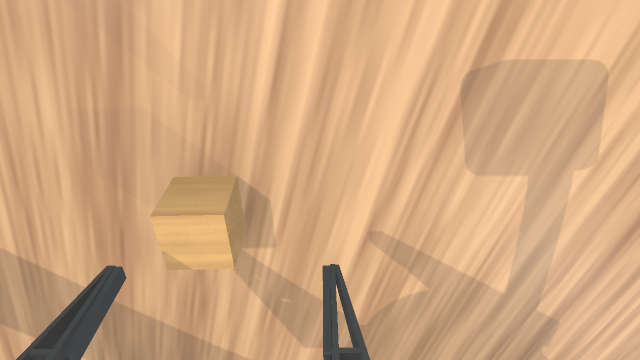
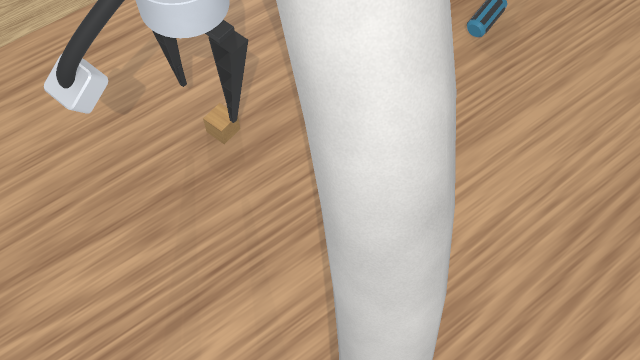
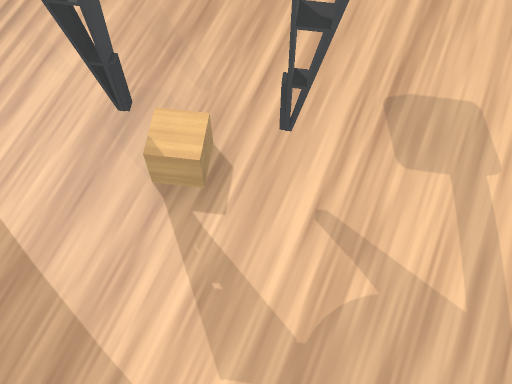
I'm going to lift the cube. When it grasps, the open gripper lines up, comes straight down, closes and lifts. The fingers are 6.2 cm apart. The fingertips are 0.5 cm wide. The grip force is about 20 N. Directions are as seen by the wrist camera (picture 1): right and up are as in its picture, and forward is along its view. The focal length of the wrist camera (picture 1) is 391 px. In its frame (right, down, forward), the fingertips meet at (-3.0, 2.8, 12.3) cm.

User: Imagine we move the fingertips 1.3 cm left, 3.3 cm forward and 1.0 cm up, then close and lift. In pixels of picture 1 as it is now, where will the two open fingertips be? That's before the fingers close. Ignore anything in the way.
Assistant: (133, 227) and (289, 226)

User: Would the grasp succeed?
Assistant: Yes
